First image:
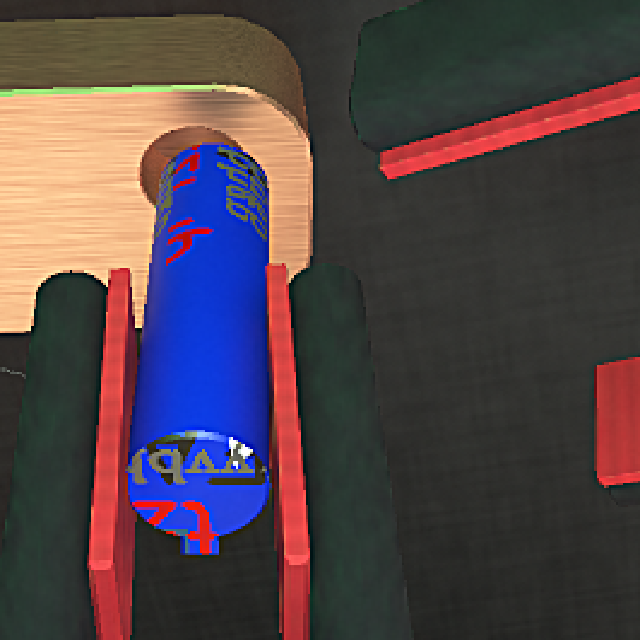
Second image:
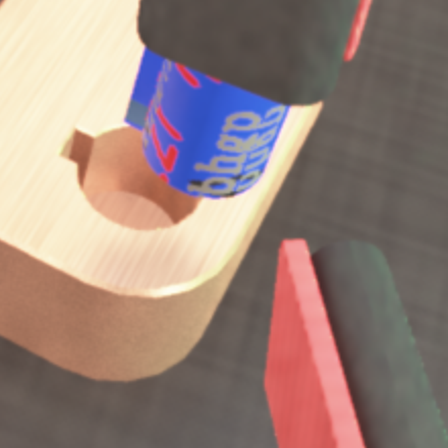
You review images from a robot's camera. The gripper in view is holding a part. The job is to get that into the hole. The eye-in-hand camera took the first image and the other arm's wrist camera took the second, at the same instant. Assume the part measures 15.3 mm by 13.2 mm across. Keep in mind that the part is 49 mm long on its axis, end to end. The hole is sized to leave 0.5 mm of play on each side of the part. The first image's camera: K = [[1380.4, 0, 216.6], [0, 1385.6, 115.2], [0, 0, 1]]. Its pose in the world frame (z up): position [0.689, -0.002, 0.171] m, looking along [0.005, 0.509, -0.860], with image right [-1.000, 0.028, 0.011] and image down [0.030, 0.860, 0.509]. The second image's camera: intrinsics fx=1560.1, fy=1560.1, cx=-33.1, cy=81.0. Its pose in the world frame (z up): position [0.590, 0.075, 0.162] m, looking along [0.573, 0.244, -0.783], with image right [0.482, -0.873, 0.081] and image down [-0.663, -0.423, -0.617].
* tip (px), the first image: (214, 188)
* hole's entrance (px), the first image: (194, 175)
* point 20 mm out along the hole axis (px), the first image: (194, 267)
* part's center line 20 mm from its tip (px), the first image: (208, 291)
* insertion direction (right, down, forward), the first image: [-0.01, -0.51, 0.86]
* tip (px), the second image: (203, 149)
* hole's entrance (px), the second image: (140, 175)
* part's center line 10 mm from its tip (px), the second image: (225, 88)
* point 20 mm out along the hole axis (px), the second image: (173, 64)
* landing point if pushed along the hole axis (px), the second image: (181, 216)
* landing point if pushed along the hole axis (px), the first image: (213, 133)
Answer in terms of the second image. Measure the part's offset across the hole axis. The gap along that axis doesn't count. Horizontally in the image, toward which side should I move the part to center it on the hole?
The left.
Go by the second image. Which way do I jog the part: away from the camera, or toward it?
away
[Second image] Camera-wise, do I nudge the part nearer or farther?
farther
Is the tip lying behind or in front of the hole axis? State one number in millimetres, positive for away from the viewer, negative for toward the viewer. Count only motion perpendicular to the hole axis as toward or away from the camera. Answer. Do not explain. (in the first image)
-6.3
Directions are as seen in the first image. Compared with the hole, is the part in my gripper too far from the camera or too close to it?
It's too close to the camera.
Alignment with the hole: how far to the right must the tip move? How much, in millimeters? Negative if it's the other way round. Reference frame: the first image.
-2.4
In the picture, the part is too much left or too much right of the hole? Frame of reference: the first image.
Too much right
